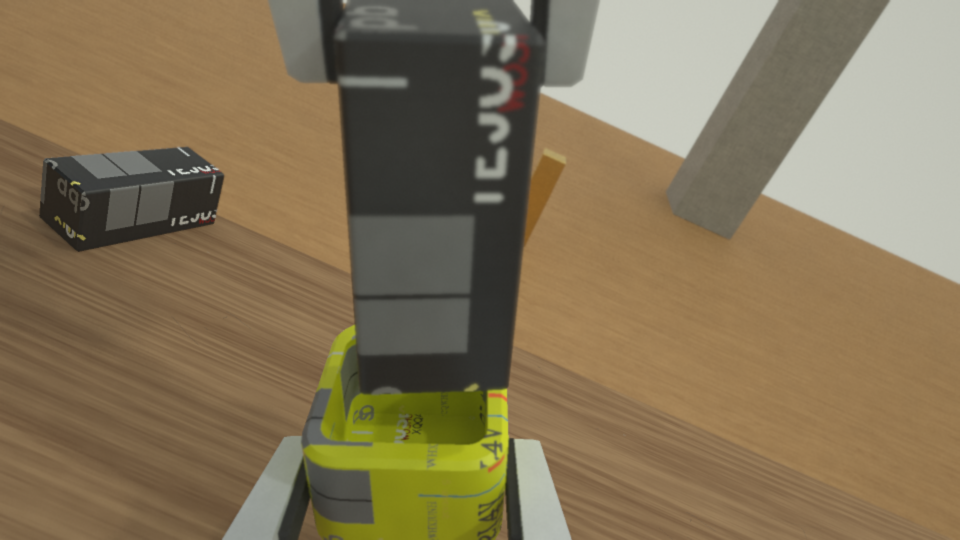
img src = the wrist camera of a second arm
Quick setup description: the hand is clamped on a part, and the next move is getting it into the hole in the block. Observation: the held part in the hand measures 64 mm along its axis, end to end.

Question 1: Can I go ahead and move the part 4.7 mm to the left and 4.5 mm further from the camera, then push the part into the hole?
No. Twist the part 7 degrees clockwise, as seen from its tail end. Then make that move, and push it straight in.
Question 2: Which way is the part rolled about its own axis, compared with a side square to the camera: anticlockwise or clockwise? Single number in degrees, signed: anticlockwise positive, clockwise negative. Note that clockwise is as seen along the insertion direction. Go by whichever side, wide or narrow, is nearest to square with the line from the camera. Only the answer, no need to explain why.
+3
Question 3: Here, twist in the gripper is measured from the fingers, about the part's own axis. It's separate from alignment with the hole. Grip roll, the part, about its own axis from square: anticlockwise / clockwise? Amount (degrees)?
7 degrees anticlockwise
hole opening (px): (411, 384)
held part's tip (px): (432, 346)
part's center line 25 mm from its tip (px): (433, 241)
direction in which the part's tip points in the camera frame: [-0.05, 0.83, 0.55]
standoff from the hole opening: 14.0 mm
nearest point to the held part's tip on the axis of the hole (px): (408, 334)
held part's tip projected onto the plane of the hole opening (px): (433, 398)
